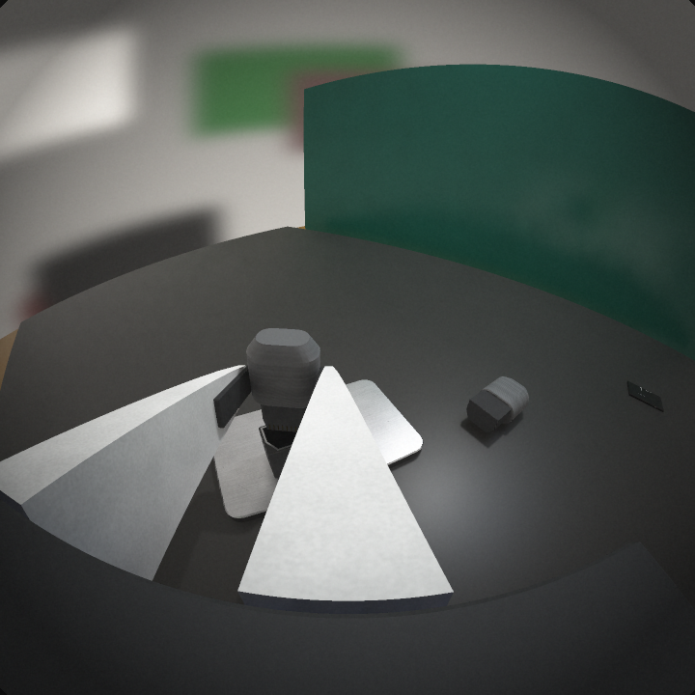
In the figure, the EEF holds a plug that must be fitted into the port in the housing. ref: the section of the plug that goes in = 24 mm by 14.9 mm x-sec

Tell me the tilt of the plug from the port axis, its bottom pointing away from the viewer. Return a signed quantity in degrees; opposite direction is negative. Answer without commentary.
-1
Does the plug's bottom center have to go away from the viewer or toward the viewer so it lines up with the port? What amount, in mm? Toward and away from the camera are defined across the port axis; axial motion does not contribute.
Toward, 3 mm
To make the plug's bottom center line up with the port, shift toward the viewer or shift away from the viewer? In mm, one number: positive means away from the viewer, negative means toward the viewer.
-3
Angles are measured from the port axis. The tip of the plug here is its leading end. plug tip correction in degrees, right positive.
4
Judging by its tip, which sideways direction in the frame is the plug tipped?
Left
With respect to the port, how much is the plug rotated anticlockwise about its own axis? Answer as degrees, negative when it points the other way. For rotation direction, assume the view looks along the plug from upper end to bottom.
-26
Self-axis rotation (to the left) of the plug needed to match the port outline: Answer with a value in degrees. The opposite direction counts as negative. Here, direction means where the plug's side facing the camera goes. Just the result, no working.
-26
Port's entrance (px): [290, 432]
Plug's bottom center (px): [287, 420]
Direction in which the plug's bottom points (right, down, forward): [-0.08, 0.85, 0.53]
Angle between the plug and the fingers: 73 degrees
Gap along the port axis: 6 mm
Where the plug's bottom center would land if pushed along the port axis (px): [288, 428]
